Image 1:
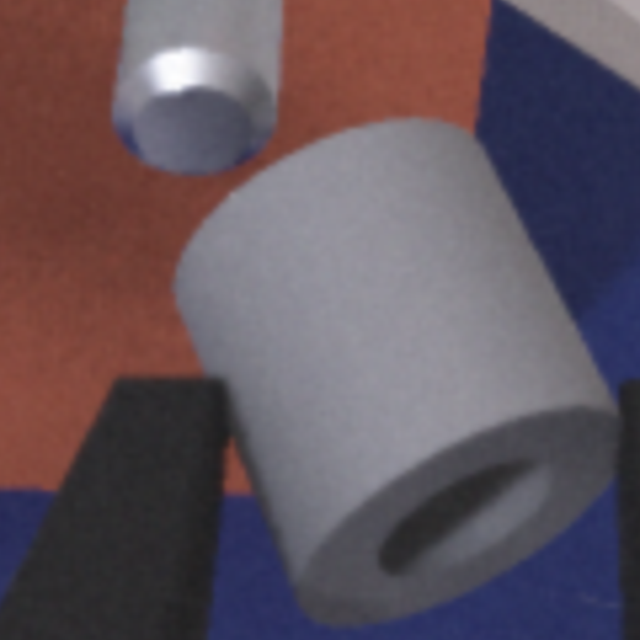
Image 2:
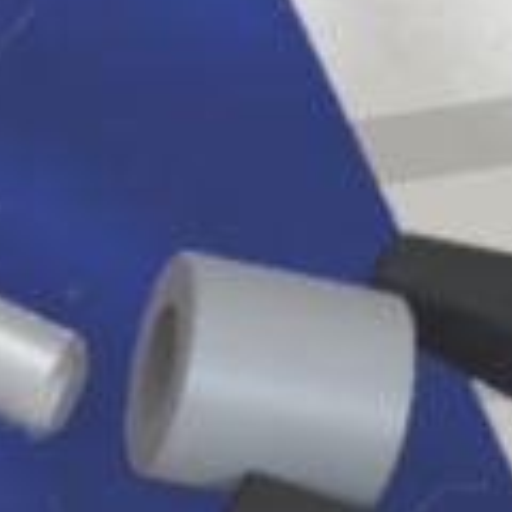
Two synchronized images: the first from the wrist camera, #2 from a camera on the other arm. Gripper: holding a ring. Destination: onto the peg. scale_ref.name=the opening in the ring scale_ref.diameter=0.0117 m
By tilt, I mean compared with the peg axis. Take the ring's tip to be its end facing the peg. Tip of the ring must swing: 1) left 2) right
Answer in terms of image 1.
2
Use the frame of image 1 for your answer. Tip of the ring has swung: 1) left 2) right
1
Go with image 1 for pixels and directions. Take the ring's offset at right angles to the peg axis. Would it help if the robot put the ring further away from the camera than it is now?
No
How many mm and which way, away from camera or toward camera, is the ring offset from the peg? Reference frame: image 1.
3.2 mm away from the camera.
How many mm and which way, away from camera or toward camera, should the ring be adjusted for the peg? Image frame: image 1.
3.2 mm toward the camera.
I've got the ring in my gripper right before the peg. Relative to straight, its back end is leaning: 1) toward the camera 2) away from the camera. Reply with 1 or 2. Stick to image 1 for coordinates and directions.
2
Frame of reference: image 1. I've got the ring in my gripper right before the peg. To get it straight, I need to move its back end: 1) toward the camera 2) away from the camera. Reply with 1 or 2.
1
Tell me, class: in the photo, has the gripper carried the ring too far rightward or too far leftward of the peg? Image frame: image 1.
It has carried it too far rightward.
